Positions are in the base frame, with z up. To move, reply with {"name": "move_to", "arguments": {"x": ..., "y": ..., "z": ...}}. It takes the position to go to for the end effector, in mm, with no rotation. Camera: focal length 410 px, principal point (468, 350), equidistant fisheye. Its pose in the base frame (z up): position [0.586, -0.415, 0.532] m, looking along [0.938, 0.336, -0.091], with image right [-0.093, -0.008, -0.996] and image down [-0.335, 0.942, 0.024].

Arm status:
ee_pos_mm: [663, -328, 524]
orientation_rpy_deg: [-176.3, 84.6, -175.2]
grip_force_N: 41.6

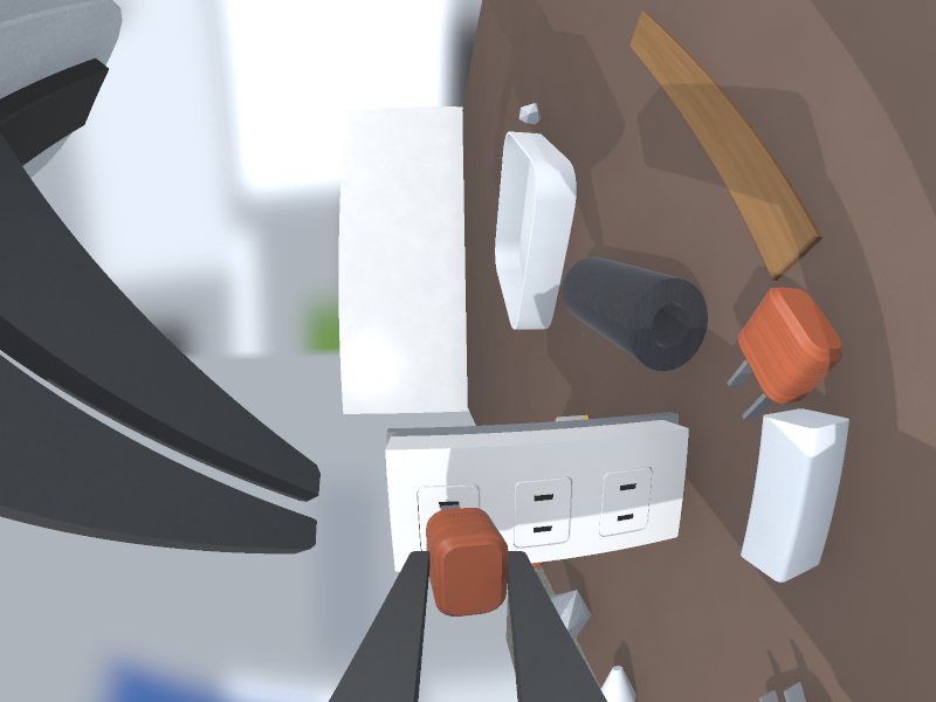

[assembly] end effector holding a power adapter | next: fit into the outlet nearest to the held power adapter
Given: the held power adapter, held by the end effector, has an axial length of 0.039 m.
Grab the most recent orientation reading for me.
[-176.3, 84.6, -175.2]

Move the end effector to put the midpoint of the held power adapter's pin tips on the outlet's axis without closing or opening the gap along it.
{"name": "move_to", "arguments": {"x": 663, "y": -328, "z": 524}}
